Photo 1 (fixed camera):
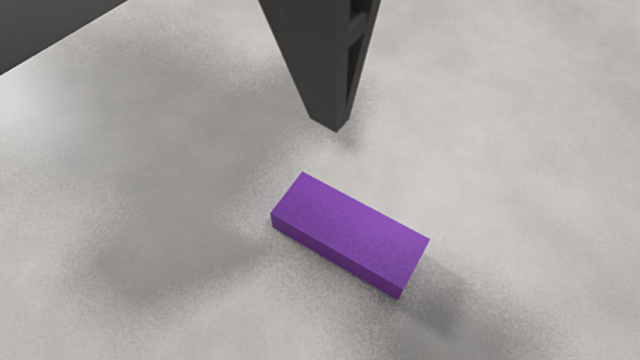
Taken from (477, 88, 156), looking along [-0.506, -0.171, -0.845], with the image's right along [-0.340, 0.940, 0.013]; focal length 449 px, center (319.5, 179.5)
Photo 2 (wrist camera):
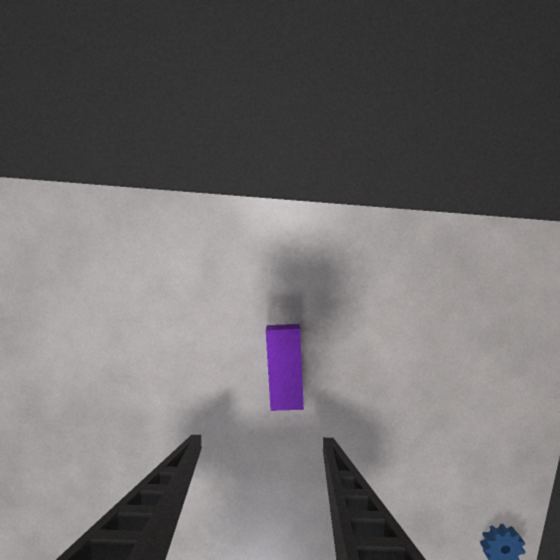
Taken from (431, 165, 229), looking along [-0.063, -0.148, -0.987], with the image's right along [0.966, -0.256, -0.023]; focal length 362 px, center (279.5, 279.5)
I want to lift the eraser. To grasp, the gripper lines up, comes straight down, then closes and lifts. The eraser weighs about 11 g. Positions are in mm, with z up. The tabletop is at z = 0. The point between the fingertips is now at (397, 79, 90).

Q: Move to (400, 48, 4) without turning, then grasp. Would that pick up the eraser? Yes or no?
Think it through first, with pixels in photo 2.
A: Open fingertips: (249, 404) and (325, 405)
Their height above the table: 4 mm
Way in: clear.
The fingers overlap it by 7 mm from their tips.
Width at the pads: 21 mm
Once gripped, the pads press on it head-on.
Weight: about 11 g
Center of mass: (285, 367), 26 mm horizontally from the middle of where it's gripped
The pads can hold that.
Answer: Yes
